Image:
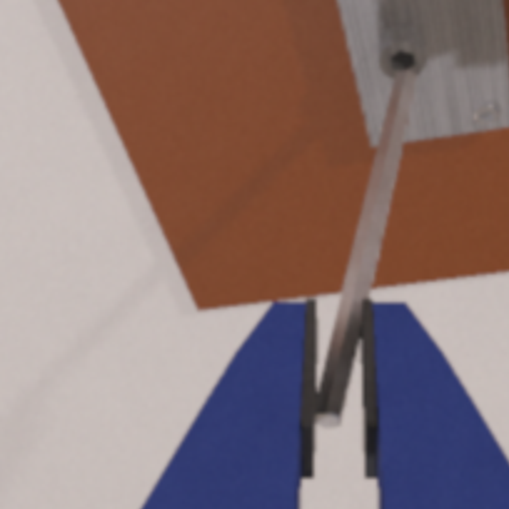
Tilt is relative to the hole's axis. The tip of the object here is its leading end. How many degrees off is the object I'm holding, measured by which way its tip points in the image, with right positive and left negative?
11°

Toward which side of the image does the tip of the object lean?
Right

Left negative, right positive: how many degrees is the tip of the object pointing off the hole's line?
11°

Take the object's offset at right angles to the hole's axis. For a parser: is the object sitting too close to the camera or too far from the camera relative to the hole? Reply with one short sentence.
It is too far from the camera.

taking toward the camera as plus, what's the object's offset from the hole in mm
-2.4 mm
